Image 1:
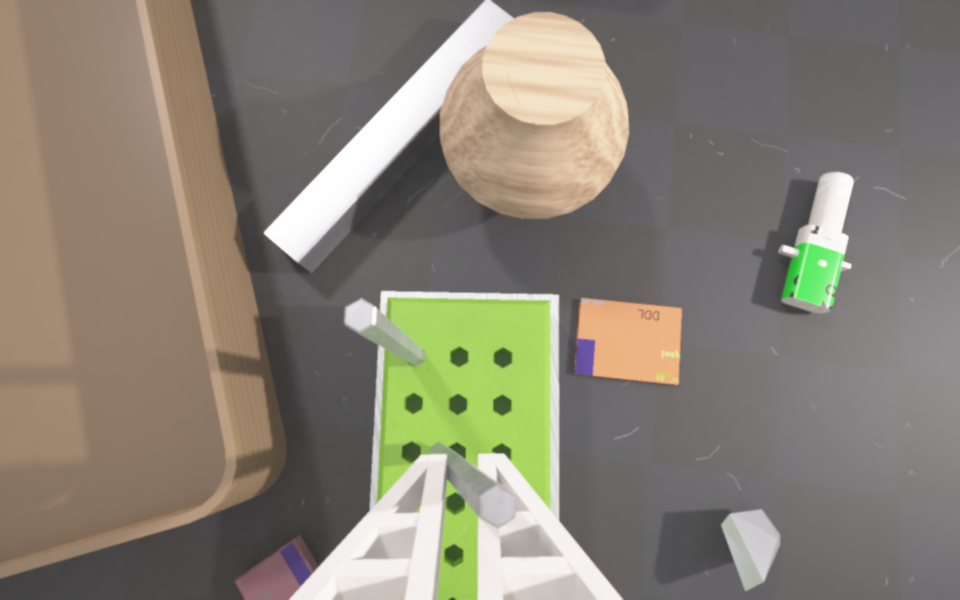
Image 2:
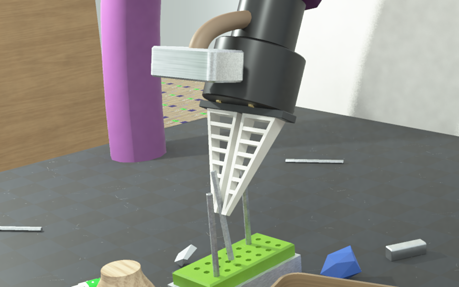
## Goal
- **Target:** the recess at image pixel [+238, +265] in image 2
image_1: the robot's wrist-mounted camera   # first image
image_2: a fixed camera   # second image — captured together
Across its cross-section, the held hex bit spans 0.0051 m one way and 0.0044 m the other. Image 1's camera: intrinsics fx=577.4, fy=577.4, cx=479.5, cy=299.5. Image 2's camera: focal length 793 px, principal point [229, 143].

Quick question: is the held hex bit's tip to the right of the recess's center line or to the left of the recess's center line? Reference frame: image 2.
left
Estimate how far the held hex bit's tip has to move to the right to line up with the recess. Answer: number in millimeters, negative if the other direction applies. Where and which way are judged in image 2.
5.0
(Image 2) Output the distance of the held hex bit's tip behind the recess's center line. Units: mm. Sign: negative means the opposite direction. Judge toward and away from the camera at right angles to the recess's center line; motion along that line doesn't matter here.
4.7
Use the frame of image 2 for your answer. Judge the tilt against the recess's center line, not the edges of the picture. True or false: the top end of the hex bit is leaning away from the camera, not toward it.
True
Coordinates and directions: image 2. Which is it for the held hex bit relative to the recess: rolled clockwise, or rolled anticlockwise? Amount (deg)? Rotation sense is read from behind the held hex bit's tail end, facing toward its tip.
anticlockwise, 2°
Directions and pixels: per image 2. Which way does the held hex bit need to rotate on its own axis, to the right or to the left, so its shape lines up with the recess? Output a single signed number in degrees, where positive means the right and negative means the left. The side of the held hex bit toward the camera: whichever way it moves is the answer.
-2
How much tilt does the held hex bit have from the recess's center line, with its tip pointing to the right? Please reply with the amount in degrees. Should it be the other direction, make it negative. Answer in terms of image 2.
7
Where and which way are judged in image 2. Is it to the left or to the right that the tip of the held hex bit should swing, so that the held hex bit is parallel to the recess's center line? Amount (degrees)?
left, 7°
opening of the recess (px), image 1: [411, 452]
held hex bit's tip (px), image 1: [438, 452]
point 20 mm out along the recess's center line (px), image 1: [399, 459]
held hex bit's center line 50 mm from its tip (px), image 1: [469, 480]
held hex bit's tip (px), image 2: [231, 259]
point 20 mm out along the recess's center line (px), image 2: [236, 241]
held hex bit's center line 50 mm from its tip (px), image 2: [219, 199]
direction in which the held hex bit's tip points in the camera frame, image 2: [0.19, 0.97, 0.14]
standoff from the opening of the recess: 2.9 mm
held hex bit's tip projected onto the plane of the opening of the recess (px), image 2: [231, 263]
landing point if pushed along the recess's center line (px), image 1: [439, 451]
